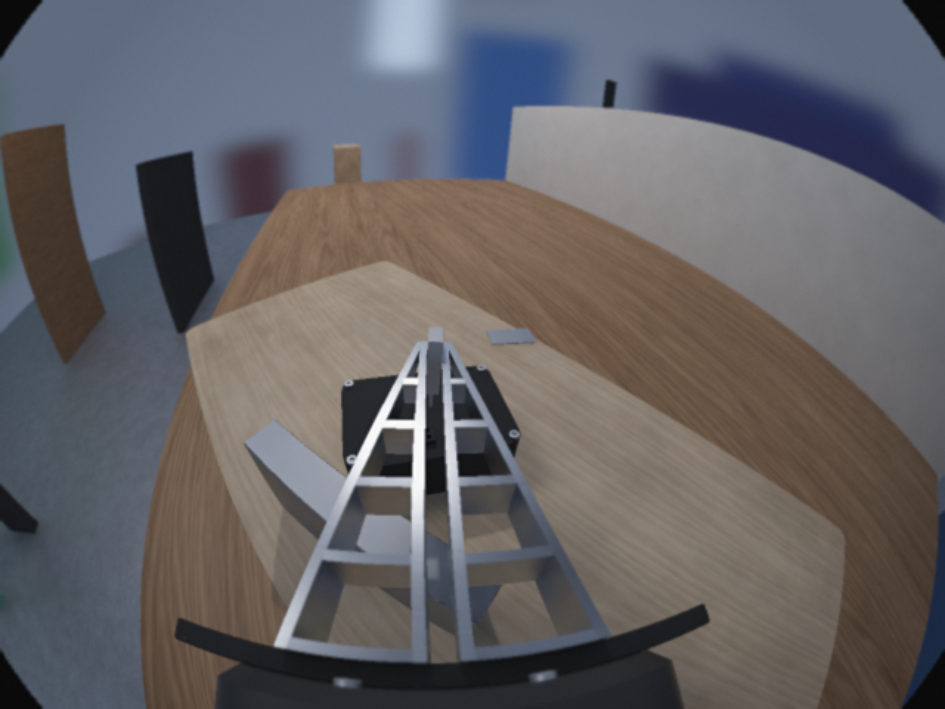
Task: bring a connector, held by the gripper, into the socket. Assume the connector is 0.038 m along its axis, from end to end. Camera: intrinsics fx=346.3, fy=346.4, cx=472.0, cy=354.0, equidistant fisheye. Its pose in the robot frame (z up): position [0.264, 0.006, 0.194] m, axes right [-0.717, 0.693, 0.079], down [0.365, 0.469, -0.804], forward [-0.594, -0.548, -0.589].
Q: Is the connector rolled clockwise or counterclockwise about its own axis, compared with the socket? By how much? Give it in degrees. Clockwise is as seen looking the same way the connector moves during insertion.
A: Can't tell exactly from this view: probably between 22 degrees clockwise and 18 degrees counterclockwise. A closer look or another angle would help.
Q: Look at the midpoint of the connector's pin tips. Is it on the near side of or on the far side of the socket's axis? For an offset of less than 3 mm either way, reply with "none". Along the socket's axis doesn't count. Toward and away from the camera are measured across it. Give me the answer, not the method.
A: Near side
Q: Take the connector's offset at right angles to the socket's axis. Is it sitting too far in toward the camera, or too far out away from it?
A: Too far in toward the camera
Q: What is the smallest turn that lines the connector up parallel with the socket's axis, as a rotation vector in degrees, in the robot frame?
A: [1, 3, 0]
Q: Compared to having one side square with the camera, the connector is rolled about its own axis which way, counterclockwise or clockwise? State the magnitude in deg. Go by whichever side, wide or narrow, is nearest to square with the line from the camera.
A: Unclear from this view: probably between 26 degrees clockwise and 14 degrees counterclockwise. A closer look or another angle would help.
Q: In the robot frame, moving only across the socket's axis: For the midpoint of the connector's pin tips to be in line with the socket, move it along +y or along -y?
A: -y
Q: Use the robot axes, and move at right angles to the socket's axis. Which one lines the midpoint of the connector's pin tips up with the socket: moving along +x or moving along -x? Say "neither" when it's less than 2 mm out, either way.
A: -x
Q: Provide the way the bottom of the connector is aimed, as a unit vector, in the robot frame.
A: [0.05, -0.03, -1.00]
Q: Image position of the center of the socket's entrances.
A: (428, 433)
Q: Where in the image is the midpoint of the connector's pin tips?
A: (430, 402)
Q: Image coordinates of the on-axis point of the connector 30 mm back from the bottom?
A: (434, 349)
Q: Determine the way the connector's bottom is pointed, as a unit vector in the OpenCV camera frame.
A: [-0.13, 0.81, 0.57]
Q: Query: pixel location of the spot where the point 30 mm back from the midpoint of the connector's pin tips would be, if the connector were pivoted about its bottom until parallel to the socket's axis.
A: (430, 349)
